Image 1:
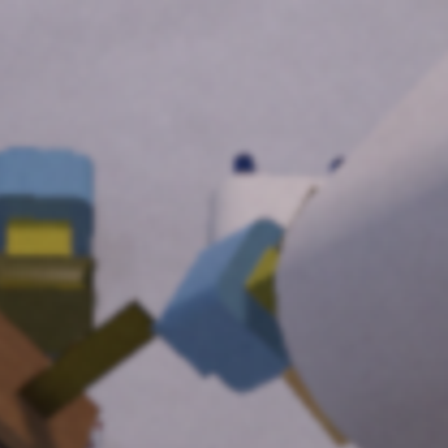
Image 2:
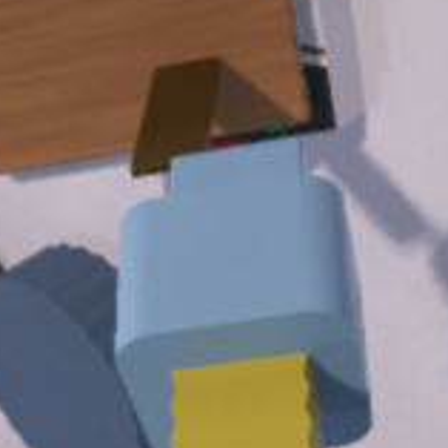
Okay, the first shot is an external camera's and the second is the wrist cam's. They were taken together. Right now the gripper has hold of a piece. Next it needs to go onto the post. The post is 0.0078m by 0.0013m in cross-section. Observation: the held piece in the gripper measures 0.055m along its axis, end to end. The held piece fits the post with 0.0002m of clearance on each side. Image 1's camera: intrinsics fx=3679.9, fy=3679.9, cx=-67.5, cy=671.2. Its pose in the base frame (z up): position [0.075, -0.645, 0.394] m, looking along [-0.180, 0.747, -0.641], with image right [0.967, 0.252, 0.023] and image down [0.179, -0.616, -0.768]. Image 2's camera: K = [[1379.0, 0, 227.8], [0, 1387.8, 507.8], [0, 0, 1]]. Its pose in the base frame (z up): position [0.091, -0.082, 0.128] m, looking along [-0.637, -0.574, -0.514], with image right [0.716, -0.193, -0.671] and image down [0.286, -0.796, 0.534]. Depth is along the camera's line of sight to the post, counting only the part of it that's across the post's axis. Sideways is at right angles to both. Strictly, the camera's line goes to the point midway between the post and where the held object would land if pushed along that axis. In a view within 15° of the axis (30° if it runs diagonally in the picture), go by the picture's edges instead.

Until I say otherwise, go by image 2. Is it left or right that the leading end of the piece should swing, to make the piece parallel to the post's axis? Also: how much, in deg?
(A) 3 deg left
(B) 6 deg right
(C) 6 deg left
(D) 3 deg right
B
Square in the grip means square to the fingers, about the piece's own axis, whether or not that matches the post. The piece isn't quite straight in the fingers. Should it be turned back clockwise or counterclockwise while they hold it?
It should be turned back clockwise, 10 degrees.
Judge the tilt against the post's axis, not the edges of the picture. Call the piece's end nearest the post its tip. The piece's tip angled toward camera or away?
toward
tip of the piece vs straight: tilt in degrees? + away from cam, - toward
-21°
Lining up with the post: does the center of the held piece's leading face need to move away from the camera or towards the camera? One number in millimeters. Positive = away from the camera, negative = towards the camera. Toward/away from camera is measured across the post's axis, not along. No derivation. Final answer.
1.6
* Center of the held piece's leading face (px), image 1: (185, 342)
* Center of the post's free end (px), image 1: (150, 314)
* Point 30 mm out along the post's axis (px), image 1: (275, 218)
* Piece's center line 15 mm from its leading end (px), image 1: (235, 315)
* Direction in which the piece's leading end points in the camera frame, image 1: [-0.50, 0.22, 0.84]
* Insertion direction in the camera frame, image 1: [-0.65, 0.46, 0.60]
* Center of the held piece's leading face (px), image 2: (241, 169)
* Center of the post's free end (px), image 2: (167, 167)
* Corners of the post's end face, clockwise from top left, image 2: (129, 168), (204, 154), (207, 167), (131, 180)
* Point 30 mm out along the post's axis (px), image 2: (140, 309)
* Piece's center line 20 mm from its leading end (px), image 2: (246, 324)
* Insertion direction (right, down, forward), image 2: [0.04, -0.59, 0.81]
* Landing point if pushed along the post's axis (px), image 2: (241, 164)
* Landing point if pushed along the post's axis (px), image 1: (180, 346)
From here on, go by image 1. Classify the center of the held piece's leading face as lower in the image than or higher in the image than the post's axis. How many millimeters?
7.4 mm lower
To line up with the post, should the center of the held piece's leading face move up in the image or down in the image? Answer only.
Up
